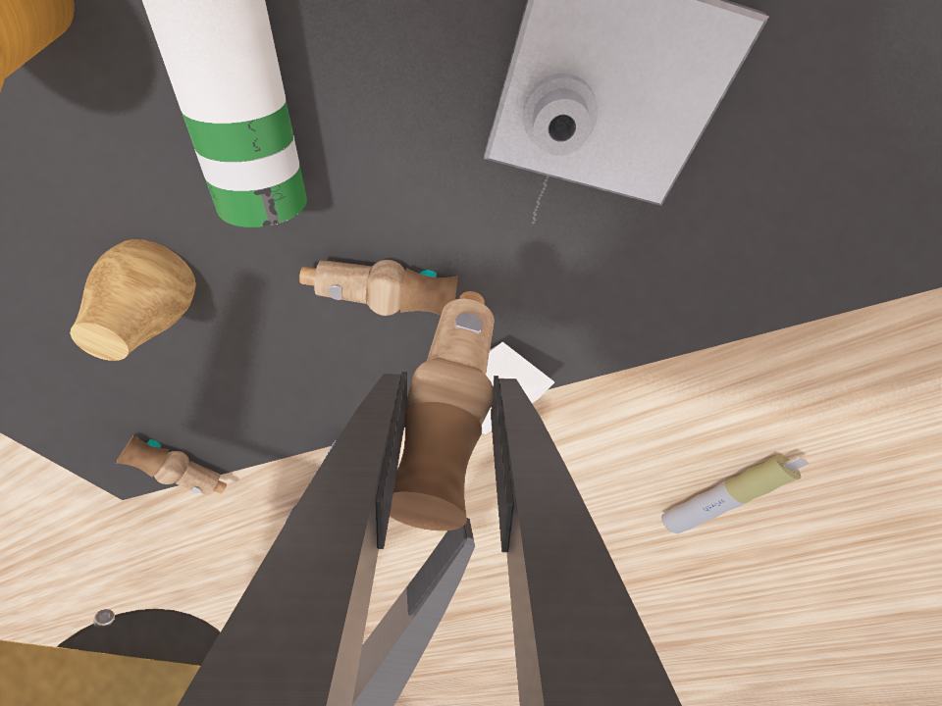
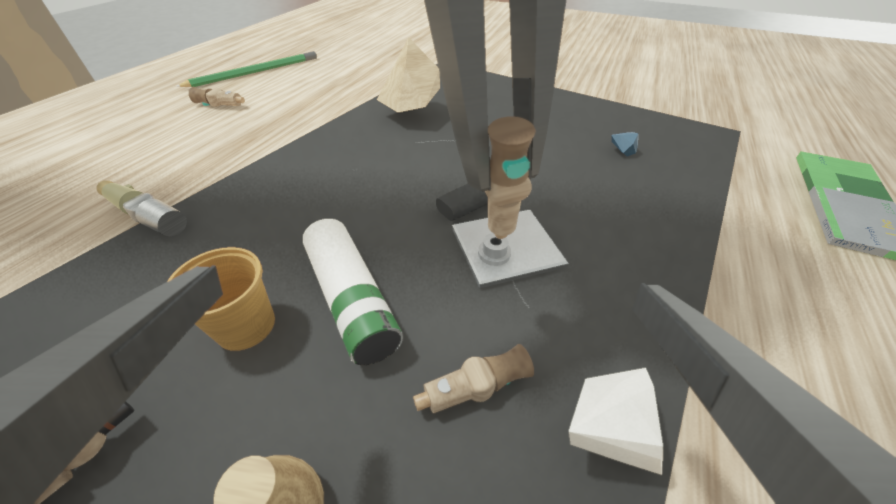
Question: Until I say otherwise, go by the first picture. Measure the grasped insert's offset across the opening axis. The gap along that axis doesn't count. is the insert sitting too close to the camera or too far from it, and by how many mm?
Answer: too far from the camera, 20.4 mm
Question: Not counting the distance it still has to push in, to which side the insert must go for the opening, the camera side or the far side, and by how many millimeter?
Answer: To the camera side, 20.4 mm.
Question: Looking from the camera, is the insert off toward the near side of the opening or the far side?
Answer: Far side
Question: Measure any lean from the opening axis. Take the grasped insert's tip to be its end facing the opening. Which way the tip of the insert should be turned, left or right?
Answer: It should be turned to the left.
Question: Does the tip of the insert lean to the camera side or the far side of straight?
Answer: It leans to the camera side, by 4.0°.
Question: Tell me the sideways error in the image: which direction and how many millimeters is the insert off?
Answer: Left, 18.4 mm
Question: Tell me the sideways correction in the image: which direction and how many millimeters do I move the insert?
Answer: Right, 18.4 mm
